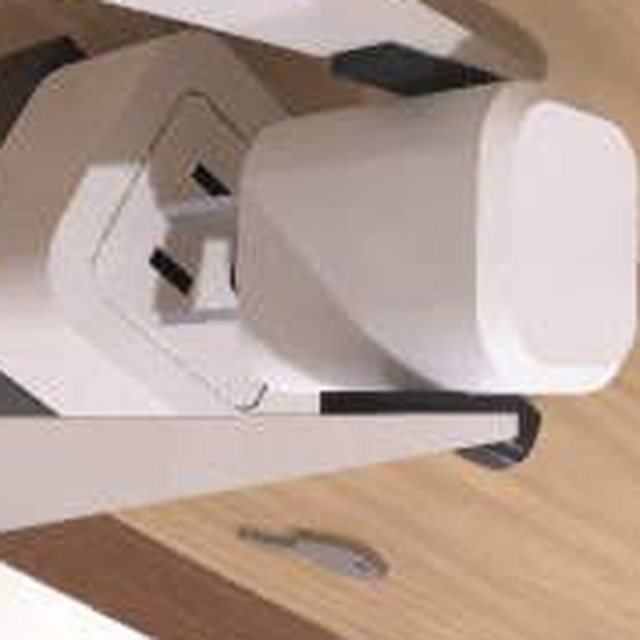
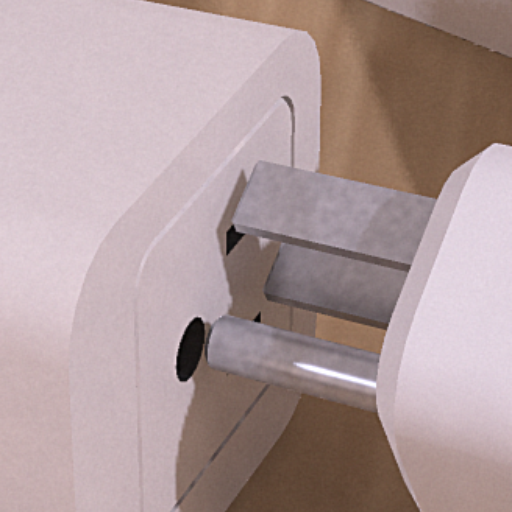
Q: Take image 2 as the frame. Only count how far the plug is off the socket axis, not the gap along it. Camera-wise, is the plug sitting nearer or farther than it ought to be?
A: nearer

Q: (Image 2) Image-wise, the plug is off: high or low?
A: High

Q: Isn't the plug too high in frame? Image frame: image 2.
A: Yes

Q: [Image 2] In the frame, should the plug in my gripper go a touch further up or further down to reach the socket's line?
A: down

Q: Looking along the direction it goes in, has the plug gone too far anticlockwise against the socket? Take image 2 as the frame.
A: Yes

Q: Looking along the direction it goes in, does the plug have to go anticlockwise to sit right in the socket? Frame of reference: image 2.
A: No

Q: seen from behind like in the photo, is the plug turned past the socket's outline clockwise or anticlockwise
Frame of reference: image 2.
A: anticlockwise
